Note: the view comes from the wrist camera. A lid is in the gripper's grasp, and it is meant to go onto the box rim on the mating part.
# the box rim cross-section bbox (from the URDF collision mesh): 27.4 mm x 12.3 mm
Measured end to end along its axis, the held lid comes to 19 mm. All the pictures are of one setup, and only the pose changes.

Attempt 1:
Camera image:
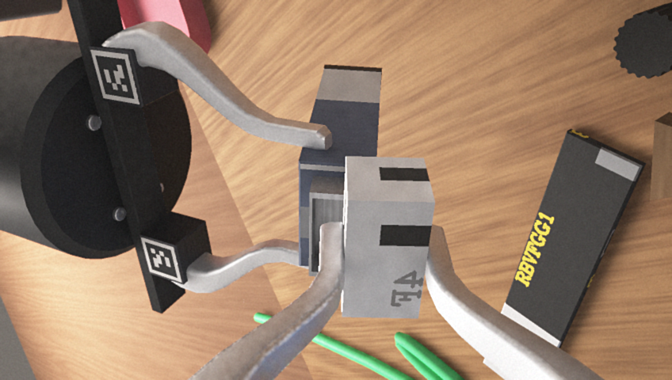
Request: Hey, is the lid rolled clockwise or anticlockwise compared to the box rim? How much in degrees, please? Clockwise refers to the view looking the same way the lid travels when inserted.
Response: 0°

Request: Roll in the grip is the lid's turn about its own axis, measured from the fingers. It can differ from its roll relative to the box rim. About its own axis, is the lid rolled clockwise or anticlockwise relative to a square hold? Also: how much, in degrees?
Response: 0°

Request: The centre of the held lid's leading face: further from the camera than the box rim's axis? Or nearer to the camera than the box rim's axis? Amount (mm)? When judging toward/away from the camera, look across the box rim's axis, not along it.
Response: nearer, 10.8 mm

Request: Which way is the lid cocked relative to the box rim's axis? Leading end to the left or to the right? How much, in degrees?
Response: left, 5°
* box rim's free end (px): (332, 237)
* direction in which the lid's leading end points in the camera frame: [0.00, -0.54, 0.84]

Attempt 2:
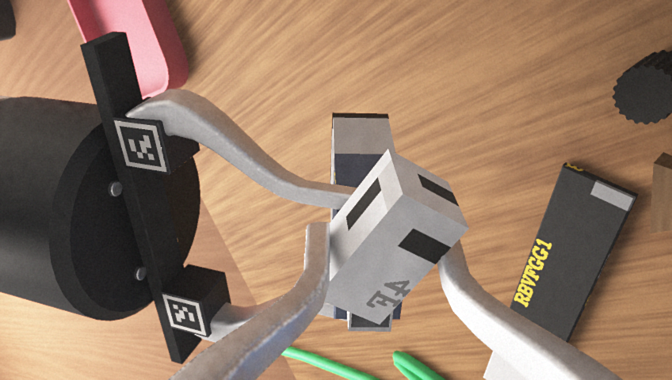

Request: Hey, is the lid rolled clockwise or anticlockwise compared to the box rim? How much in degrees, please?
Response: clockwise, 32°

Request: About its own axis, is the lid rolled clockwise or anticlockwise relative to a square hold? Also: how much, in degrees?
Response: clockwise, 32°

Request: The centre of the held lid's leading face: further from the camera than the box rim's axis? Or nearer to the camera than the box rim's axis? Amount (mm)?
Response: nearer, 28.0 mm

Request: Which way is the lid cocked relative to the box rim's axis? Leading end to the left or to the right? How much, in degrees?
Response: left, 4°
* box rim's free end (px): (372, 296)
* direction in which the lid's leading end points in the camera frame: [-0.09, -0.55, 0.83]

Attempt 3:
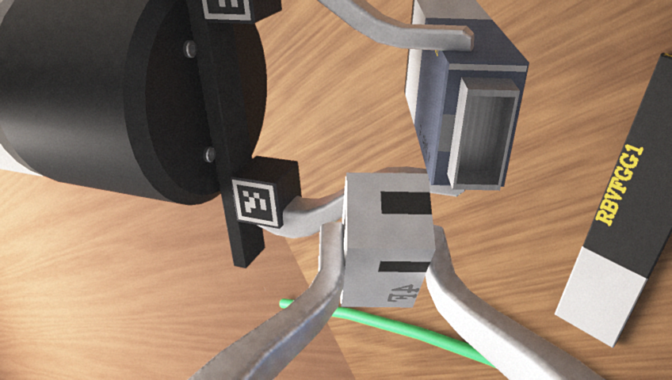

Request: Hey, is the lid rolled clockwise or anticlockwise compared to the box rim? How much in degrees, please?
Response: 0°

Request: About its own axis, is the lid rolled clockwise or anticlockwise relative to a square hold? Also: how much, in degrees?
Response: 0°

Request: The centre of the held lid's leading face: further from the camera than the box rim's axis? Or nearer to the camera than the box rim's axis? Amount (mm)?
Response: further, 4.6 mm

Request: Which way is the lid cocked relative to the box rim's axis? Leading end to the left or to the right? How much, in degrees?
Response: right, 9°
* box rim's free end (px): (484, 142)
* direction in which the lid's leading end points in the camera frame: [0.00, -0.85, 0.53]

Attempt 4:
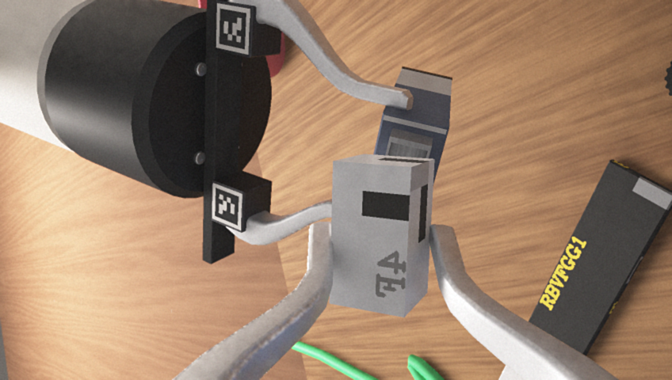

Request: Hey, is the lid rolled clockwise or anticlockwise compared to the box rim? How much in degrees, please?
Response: anticlockwise, 13°

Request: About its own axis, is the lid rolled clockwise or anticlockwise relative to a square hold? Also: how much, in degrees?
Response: 0°

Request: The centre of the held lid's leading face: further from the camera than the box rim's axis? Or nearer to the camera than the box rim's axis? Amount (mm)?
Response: nearer, 2.2 mm

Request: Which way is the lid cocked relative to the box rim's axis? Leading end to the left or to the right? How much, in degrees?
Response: right, 16°
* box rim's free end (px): (399, 184)
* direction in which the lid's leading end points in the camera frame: [0.42, -0.14, 0.90]
